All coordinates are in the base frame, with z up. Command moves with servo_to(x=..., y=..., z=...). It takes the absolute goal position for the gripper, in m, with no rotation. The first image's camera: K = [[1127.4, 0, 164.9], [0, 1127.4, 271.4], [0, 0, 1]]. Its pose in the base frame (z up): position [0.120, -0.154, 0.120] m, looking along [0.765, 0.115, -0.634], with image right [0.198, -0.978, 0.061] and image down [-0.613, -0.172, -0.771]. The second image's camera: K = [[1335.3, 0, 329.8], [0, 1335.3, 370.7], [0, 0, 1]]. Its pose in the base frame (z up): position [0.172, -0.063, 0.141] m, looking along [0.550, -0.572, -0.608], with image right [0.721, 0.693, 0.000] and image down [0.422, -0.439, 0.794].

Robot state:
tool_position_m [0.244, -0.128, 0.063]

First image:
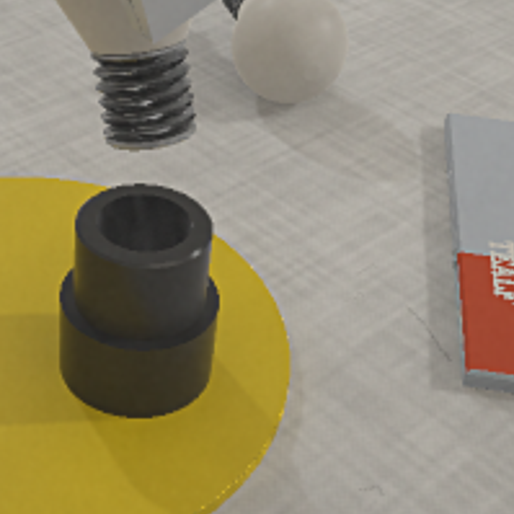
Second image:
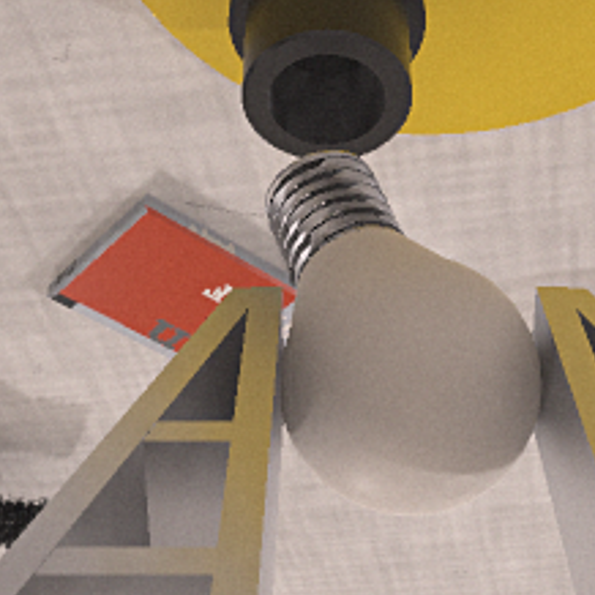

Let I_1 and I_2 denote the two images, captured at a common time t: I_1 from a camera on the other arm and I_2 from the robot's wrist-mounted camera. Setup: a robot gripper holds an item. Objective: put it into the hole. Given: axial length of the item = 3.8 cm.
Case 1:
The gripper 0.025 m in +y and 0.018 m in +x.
servo_to(x=0.262, y=-0.103, z=0.063)

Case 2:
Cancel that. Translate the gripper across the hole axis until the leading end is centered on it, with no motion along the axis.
servo_to(x=0.245, y=-0.128, z=0.063)
